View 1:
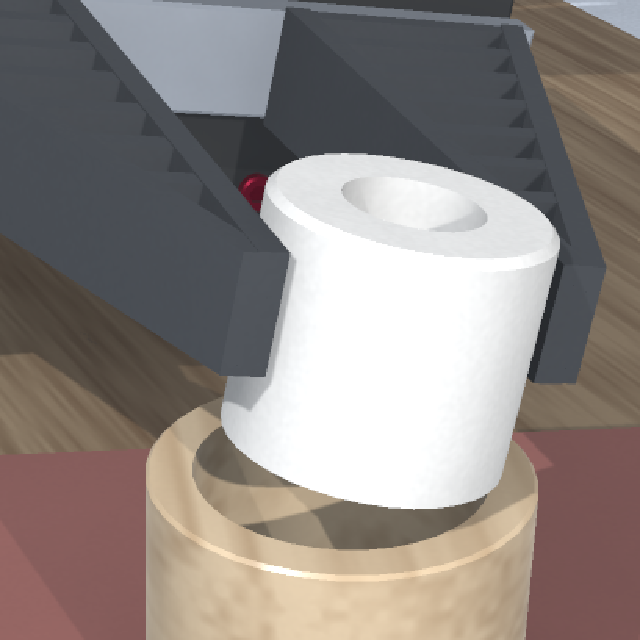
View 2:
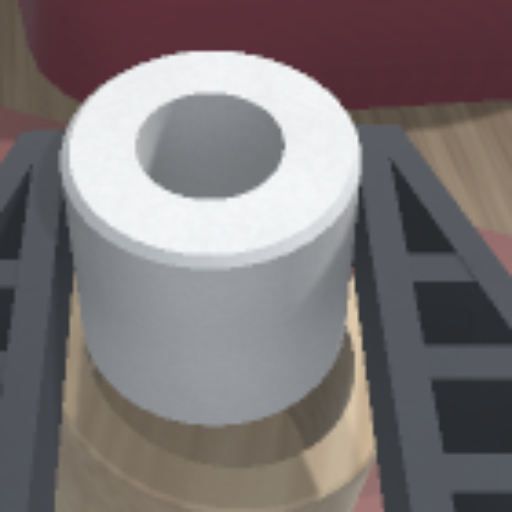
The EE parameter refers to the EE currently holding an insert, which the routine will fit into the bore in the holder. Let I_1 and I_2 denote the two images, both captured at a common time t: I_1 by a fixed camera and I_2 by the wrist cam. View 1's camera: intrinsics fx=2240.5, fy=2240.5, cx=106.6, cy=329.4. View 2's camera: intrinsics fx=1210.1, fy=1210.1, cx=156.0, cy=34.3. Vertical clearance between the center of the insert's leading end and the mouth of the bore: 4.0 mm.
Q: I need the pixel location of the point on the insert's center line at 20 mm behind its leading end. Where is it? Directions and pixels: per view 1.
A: (404, 248)
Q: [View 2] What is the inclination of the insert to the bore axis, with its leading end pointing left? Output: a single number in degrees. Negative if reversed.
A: -10
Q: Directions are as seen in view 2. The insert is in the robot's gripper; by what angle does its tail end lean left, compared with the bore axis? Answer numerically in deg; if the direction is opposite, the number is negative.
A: 10
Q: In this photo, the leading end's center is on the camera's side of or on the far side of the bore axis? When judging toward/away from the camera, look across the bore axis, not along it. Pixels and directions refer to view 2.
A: Far side
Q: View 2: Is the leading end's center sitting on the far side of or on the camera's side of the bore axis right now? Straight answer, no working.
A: Far side
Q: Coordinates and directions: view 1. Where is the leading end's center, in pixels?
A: (361, 439)
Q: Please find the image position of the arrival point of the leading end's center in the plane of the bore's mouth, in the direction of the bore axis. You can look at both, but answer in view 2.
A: (207, 331)
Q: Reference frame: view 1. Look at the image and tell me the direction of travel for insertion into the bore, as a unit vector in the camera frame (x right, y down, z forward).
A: [0.01, 0.89, 0.45]
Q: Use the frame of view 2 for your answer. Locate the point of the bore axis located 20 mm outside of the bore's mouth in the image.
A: (255, 217)
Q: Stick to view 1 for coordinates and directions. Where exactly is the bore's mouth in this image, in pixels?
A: (340, 470)
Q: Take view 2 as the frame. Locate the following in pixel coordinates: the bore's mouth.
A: (221, 342)
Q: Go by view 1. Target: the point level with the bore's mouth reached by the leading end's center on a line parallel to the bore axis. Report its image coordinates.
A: (359, 474)
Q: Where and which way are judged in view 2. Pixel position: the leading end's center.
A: (213, 308)
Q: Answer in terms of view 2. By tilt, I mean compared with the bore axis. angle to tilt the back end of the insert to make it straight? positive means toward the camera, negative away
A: -3°
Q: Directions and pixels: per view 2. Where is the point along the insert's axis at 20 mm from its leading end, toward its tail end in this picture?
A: (210, 177)
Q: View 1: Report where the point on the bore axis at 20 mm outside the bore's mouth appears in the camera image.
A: (348, 286)
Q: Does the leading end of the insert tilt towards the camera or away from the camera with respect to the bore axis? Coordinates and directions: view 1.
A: Towards
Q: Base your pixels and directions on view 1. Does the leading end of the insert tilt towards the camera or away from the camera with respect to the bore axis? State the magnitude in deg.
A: Towards, 5 deg
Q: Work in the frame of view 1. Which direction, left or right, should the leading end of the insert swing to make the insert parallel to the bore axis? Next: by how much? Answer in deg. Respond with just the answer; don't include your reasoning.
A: Right, 9 deg
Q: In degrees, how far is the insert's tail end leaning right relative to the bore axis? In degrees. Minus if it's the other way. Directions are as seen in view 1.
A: 9
